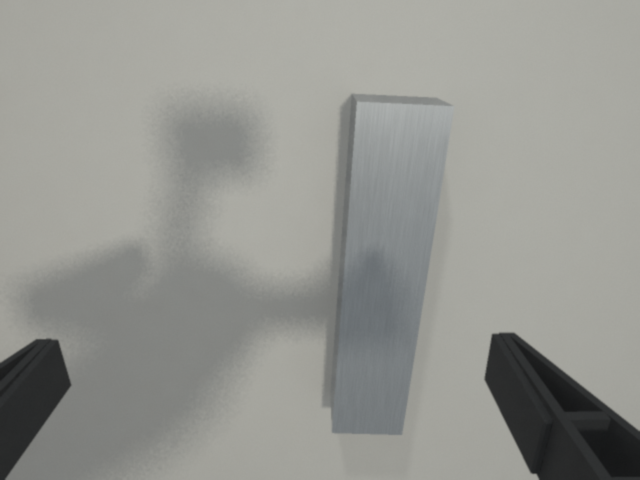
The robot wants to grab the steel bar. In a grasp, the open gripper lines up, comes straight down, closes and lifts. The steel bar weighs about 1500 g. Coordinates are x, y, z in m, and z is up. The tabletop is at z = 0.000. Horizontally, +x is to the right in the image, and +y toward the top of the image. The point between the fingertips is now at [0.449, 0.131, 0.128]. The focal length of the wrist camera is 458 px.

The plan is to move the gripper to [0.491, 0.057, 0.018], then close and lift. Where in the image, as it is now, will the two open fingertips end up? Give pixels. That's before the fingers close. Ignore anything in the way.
[284, 338] and [472, 335]

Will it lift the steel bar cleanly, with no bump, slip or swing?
No
